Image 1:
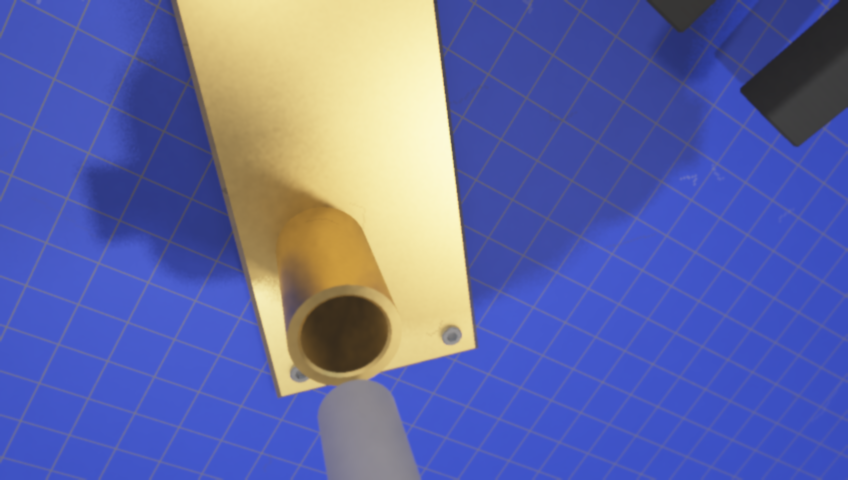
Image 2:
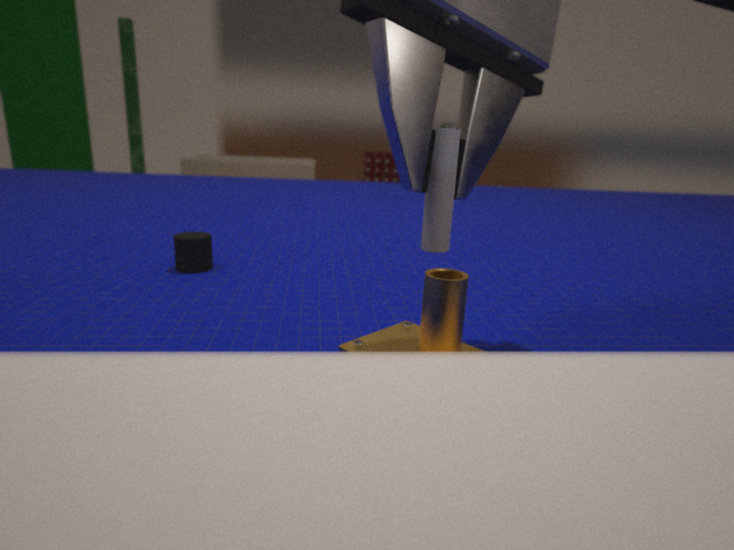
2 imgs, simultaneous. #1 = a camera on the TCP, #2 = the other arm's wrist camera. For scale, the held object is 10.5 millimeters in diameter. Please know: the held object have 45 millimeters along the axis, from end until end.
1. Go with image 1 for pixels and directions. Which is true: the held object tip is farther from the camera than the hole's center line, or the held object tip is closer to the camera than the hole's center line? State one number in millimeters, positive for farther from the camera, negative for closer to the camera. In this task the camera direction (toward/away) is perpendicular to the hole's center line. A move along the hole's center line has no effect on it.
7.0
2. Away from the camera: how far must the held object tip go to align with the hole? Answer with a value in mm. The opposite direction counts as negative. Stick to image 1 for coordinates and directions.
-7.0
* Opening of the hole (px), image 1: [345, 336]
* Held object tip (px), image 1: [356, 411]
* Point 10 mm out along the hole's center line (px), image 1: [356, 376]
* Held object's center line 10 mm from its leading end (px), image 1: [368, 460]
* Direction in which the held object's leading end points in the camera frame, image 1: [-0.23, -0.38, 0.89]
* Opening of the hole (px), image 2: [446, 274]
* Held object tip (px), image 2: [434, 249]
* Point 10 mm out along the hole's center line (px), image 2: [449, 247]
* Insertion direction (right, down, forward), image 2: [-0.05, 0.96, 0.29]
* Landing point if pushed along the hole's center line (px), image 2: [433, 269]
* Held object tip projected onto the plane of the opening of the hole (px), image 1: [348, 379]
